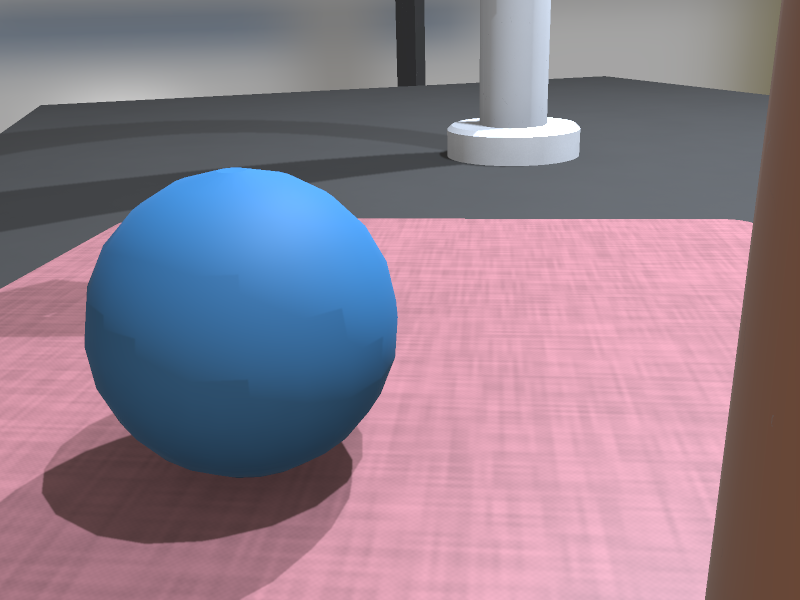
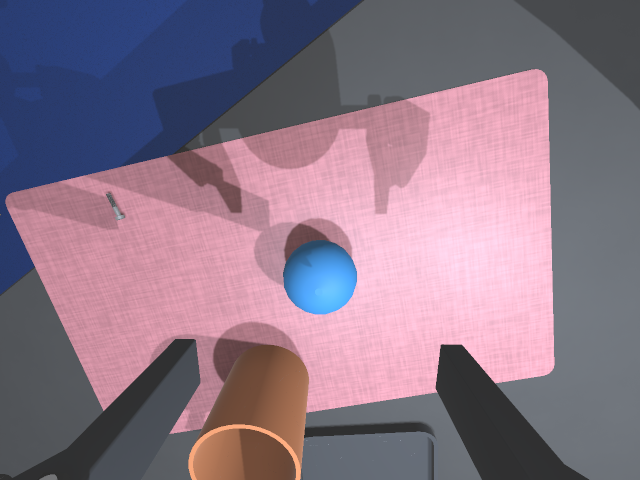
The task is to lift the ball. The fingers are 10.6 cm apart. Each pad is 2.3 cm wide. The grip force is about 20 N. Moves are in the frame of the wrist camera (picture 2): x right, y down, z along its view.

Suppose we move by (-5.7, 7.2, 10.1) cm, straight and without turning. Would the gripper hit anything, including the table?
No.

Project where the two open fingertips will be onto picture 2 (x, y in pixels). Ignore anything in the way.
(183, 395) and (313, 398)

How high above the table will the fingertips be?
6.9 cm

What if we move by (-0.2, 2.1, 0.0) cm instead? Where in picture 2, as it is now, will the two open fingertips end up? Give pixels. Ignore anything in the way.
(193, 409) and (432, 415)

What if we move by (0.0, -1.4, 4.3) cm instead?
(230, 306) and (406, 309)

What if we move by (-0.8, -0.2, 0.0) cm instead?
(180, 357) and (420, 363)

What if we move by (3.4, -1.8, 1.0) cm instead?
(278, 316) and (500, 320)

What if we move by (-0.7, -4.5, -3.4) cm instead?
(129, 269) and (463, 274)

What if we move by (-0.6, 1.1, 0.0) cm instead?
(185, 387) and (425, 393)

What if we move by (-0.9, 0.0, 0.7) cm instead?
(185, 356) and (412, 361)
